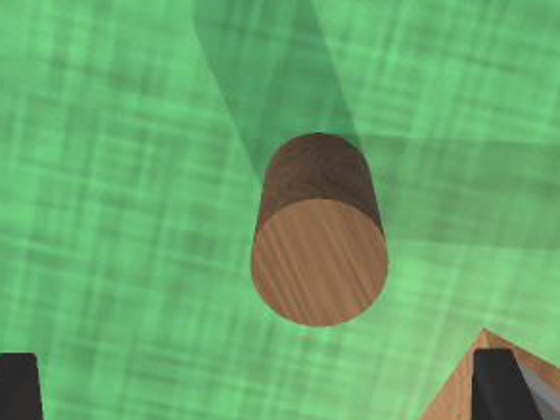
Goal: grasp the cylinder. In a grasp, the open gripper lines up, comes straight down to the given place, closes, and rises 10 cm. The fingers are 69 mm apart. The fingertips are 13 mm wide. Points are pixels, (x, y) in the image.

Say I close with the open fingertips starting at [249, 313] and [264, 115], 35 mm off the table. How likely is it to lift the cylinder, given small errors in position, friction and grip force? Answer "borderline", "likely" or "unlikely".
unlikely
